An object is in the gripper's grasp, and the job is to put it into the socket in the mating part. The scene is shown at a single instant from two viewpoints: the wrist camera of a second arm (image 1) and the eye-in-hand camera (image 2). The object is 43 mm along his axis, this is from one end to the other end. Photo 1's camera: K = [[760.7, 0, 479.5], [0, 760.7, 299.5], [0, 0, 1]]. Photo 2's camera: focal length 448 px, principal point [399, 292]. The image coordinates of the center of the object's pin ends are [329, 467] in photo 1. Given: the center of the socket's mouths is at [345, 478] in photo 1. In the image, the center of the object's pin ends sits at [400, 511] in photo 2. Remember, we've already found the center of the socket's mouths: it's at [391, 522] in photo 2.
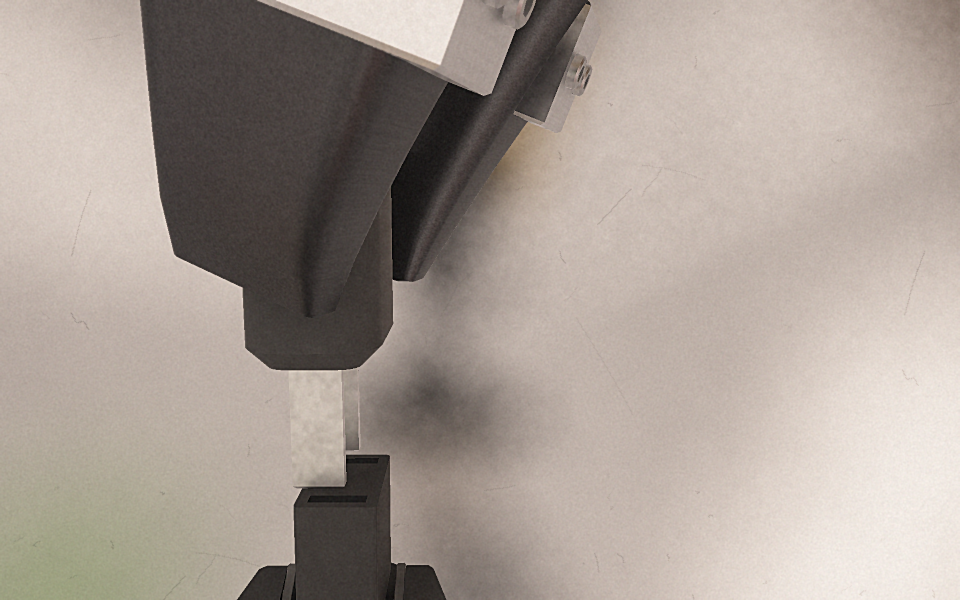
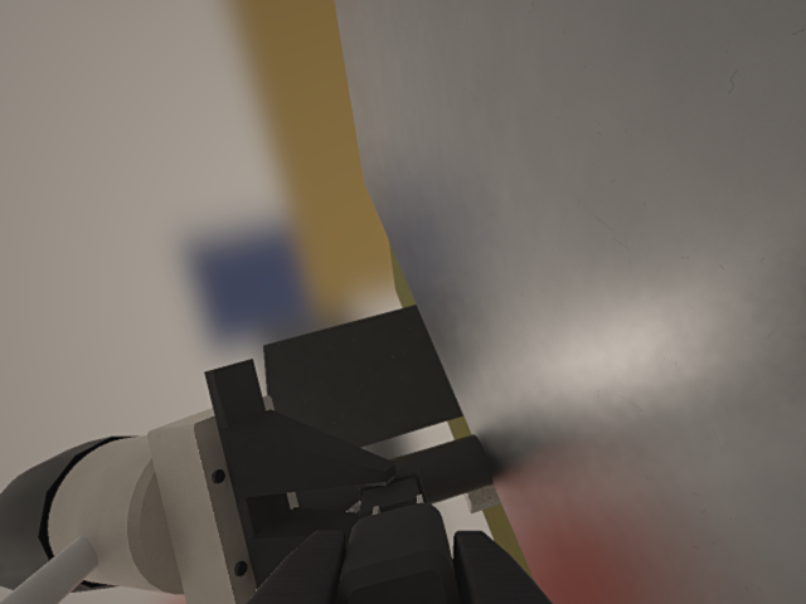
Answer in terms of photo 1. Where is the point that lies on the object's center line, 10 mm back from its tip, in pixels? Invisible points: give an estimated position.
[326, 394]
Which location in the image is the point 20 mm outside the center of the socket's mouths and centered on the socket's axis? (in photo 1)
[342, 324]
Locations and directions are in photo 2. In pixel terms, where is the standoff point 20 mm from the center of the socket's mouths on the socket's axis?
[390, 561]
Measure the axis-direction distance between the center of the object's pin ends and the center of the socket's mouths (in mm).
0.2 mm
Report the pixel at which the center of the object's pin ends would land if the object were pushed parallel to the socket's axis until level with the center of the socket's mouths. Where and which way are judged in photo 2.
[400, 510]
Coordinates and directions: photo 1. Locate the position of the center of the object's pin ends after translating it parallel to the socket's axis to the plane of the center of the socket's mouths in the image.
[329, 469]
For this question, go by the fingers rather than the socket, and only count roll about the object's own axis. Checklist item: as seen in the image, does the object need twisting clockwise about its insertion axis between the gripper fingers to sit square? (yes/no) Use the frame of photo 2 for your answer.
Yes
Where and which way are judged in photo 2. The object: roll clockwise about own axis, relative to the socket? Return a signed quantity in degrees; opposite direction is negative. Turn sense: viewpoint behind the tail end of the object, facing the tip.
0
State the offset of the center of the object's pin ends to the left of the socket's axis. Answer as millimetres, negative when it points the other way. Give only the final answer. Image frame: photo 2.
-2.4
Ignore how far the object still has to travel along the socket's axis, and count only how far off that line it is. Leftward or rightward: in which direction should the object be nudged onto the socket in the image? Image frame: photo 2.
Leftward
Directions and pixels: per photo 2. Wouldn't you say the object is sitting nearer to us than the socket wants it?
Yes
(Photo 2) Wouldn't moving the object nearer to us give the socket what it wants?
No
